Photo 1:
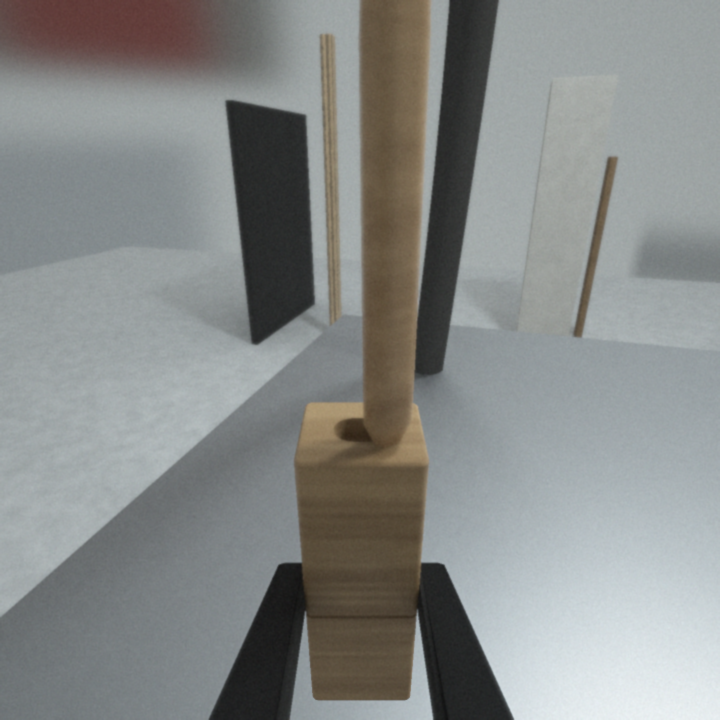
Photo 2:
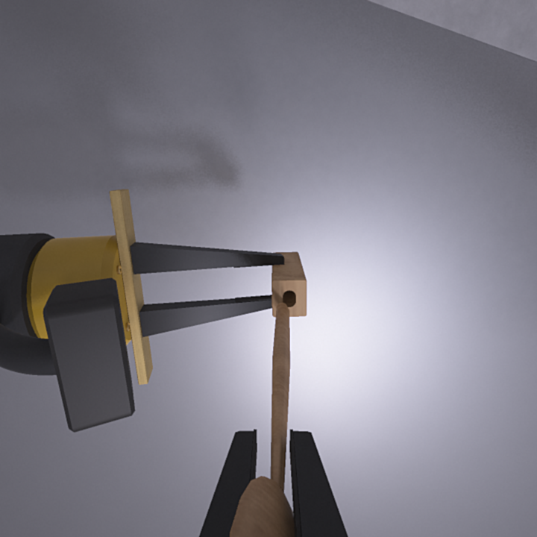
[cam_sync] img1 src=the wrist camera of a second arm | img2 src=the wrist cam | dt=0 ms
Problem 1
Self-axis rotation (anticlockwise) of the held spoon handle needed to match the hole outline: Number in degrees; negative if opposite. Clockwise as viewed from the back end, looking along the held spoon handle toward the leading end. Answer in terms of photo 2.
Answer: -29
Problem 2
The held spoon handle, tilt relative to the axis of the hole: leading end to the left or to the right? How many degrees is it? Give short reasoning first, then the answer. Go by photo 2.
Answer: Leading end at (283, 306)
50 mm back along its center line: (281, 353)
If it were straight, that would be at (286, 354)
The difference has a component of 4.4 px to the left
At about 2.49 px/mm, that's 4.4 / 2.49 = 1.8 mm
Its back end leans asin(1.8 / 50) = 2° that way, so its leading end points to the right
So: right, 2°
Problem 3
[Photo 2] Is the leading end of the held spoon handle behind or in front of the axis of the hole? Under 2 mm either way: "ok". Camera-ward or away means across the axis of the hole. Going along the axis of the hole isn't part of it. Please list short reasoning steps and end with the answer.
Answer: Photo 2: leading end at (283, 306), hole at (289, 298)
Photo 1: leading end at (387, 439), hole at (361, 429)
Let g be the gap along the axis, d the offset away from photo 2's camera, and s the offset to the right in photo 2
s ≈ -3.8 mm
In photo 2 it looks 3.9 mm out along the axis: 0.36 g + 0.93 d + 0.03 s = 3.9
In photo 1 it looks -1.6 mm out along the axis: 0.82 g + 0.04 d + 0.56 s = -1.6
Solving: g = 0.4 mm, d = 4.1 mm
So: behind
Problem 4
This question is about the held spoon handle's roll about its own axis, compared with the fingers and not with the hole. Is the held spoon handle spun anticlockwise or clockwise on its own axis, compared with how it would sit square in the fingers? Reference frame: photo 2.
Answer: anticlockwise
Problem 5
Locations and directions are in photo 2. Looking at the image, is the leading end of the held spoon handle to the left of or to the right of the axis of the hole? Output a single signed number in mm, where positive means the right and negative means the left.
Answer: -3.8
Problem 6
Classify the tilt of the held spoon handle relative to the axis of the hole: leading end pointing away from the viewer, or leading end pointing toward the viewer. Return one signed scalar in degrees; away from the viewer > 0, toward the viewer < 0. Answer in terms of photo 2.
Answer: 1
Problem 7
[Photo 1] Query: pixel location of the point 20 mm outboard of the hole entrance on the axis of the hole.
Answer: (361, 322)
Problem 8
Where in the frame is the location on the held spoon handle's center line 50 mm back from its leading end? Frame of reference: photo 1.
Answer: (393, 97)
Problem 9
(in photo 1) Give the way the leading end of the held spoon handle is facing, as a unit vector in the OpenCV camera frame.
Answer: [0.01, 0.89, 0.46]
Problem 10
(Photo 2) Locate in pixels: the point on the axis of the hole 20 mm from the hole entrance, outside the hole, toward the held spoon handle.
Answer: (291, 313)
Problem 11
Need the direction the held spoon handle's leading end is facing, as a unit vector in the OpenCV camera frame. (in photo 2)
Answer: [0.05, -0.26, 0.96]
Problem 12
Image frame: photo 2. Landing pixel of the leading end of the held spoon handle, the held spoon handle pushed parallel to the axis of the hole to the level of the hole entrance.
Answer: (283, 306)
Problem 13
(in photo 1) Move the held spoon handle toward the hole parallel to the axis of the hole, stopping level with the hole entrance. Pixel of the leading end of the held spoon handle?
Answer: (387, 441)
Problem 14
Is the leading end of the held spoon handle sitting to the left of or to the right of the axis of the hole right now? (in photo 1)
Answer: right
